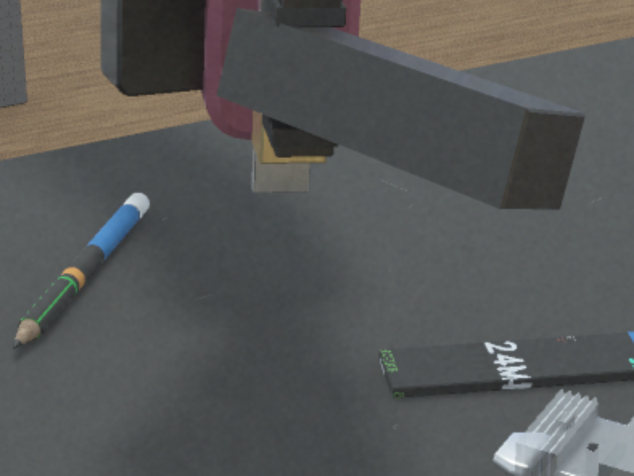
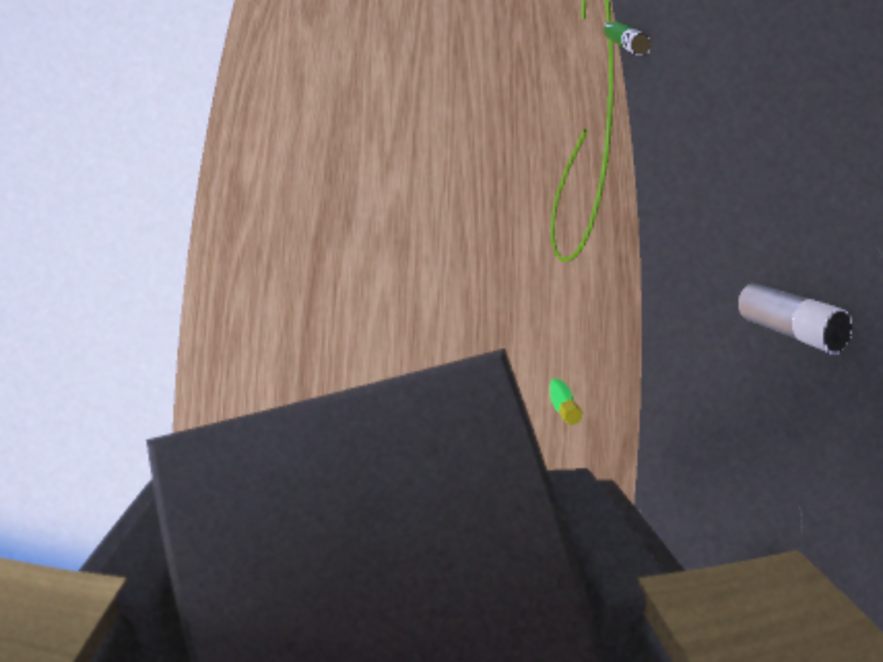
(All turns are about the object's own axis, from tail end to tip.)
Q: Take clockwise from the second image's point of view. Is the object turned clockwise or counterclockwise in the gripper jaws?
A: Counterclockwise
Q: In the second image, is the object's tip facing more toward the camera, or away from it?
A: Away
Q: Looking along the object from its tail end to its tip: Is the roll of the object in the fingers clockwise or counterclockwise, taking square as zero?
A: Counterclockwise
